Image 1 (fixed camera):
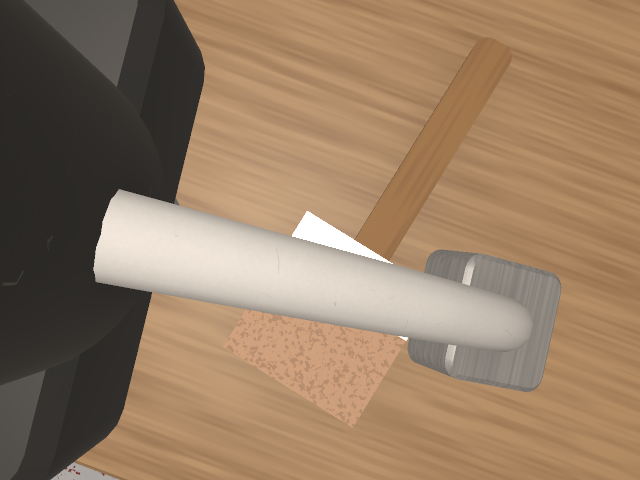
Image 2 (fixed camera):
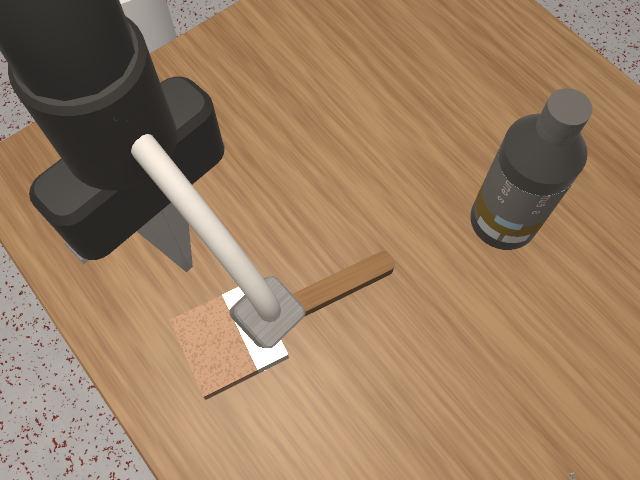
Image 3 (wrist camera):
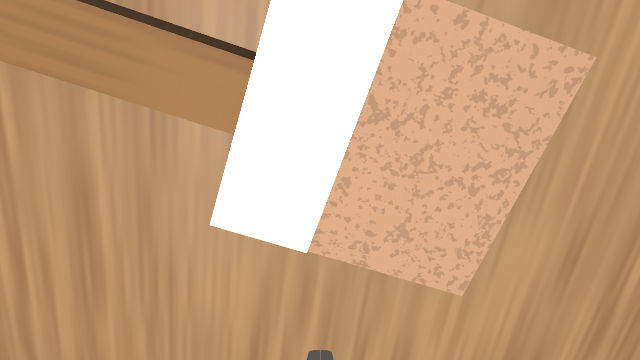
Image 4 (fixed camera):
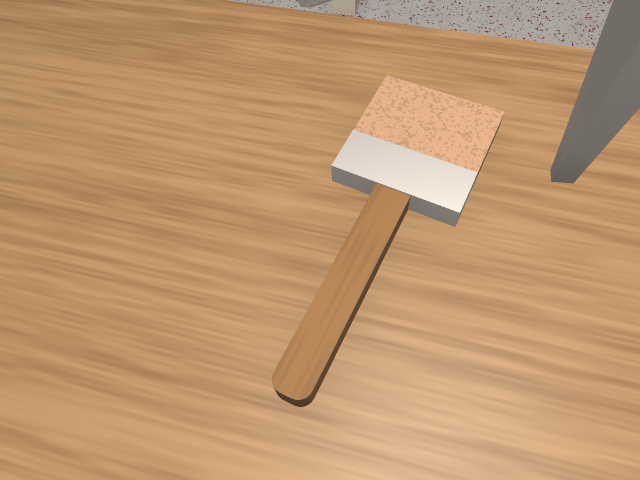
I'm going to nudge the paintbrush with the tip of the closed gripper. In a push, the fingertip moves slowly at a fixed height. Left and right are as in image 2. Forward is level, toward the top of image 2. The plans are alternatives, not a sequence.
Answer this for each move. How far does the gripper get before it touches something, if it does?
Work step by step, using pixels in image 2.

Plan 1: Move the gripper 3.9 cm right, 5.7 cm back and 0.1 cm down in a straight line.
Path of the gripper's tip: (185, 266) to (229, 334)
Height above the table: 0.9 cm to 0.7 cm
After 3.2 cm, a finger hits the paintbrush at (205, 303).
Answer: About 3.2 cm

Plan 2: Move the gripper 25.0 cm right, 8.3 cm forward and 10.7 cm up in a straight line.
Path of the gripper's tip: (185, 266) to (513, 104)
Height above the table: 0.9 cm to 11.5 cm
Nothing is in the way.
Answer: All the way

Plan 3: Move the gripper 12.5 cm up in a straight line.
Path of the gripper's tip: (185, 266) to (149, 195)
Height above the table: 0.9 cm to 13.3 cm
Nothing is in the way.
Answer: All the way

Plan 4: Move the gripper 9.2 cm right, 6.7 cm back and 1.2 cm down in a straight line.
Path of the gripper's tip: (185, 266) to (297, 350)
Height above the table: 0.9 cm to -0.4 cm
After 3.6 cm, a finger hits the paintbrush at (219, 296).
Answer: About 3.6 cm

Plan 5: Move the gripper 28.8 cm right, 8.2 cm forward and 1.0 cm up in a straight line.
Path of the gripper's tip: (185, 266) to (527, 172)
Height above the table: 0.9 cm to 1.8 cm
After 24.6 cm, a finger hits the bottle at (514, 122).
Answer: About 24.6 cm
